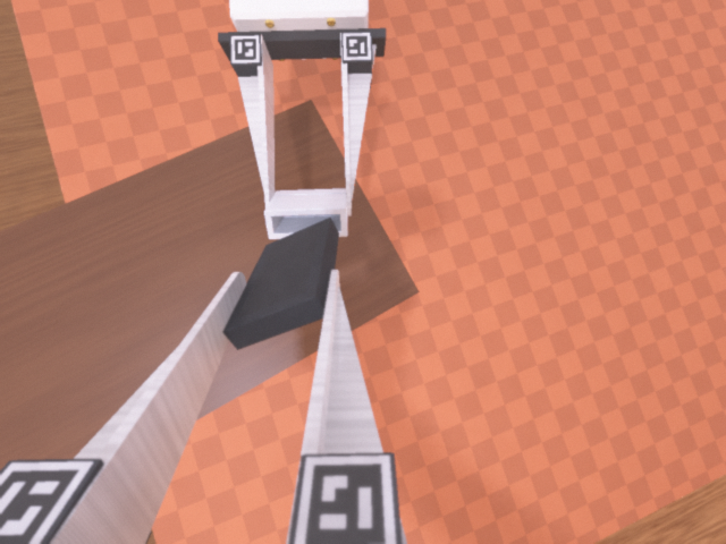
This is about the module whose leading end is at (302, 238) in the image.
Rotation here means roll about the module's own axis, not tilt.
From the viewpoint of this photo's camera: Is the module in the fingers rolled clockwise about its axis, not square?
no

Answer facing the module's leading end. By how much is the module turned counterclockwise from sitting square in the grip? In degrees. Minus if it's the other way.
-23

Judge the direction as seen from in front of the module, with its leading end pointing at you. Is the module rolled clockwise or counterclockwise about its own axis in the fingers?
clockwise

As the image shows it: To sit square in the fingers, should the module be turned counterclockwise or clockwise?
clockwise

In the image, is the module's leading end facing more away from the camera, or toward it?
away
